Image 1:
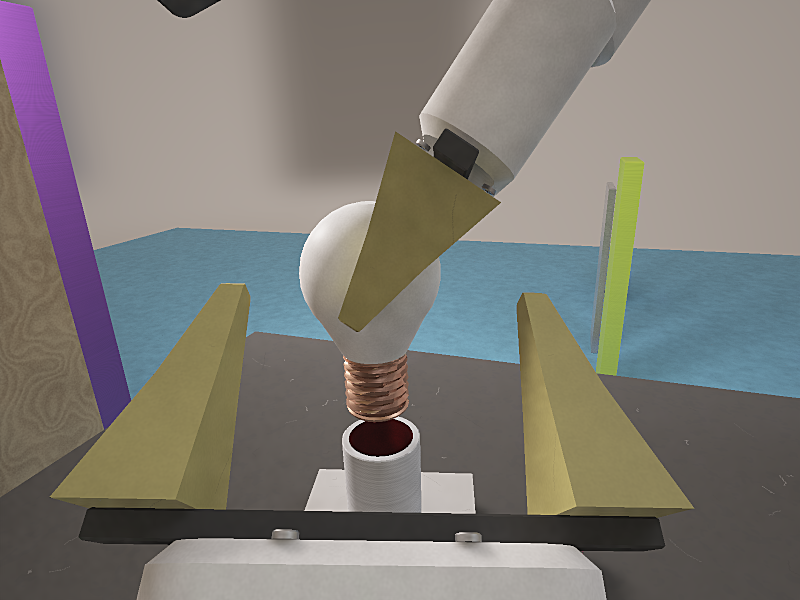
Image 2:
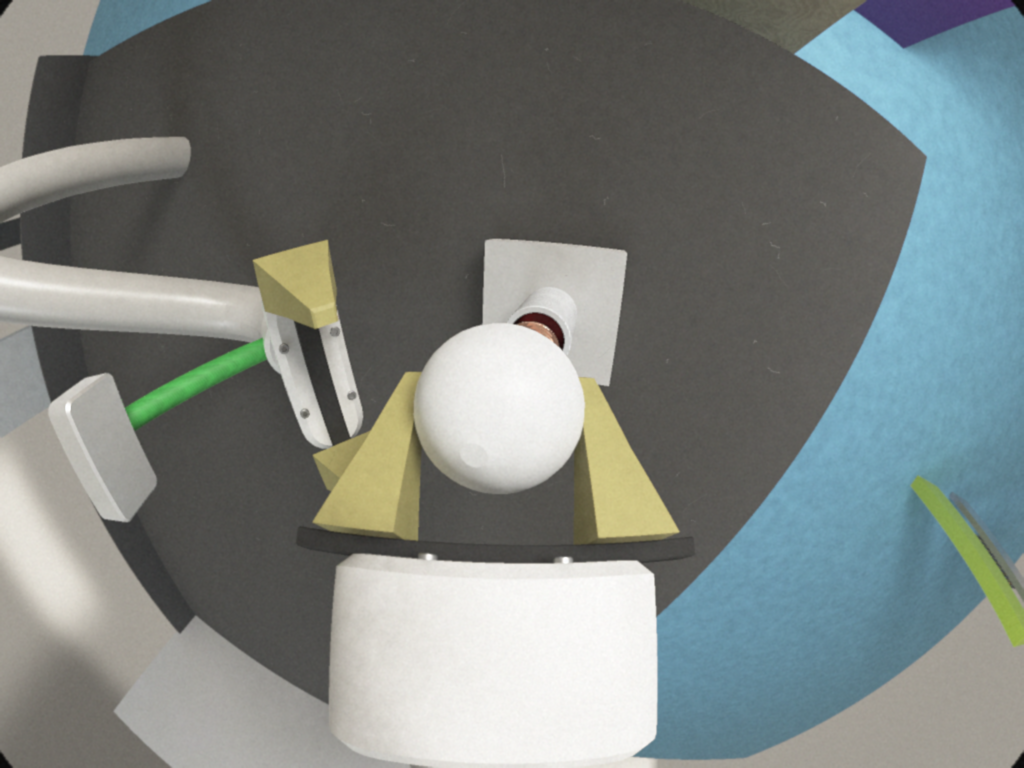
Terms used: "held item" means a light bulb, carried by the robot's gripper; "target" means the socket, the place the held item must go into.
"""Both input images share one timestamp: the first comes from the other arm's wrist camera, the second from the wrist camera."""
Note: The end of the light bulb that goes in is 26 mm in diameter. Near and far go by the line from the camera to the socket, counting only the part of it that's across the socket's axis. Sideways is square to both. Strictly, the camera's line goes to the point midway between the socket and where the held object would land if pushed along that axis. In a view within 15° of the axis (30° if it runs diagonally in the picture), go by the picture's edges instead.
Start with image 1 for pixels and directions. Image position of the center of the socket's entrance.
(381,436)

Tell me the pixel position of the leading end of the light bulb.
(378,405)

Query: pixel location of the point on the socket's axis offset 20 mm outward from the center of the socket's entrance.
(378,394)

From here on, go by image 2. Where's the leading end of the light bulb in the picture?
(531,348)

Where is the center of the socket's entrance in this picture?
(536,339)

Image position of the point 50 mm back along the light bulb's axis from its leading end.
(504,398)

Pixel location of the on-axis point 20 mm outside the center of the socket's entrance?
(528,353)

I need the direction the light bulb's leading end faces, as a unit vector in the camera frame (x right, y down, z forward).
[0.22, -0.40, 0.89]

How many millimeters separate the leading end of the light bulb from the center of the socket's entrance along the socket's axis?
15 mm

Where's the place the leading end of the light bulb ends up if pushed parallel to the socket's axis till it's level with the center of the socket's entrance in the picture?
(536,338)

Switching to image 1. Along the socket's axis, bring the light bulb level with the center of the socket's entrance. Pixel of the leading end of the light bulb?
(379,436)
